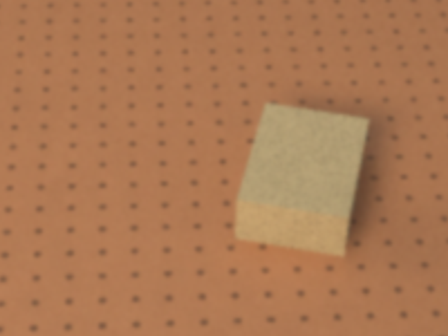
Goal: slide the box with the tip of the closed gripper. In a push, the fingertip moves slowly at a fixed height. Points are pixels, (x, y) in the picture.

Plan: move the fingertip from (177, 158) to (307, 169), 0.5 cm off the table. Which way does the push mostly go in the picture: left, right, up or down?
right

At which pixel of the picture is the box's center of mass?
(303, 177)

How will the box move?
It slides, and turns clockwise by about 30° (seen from above).
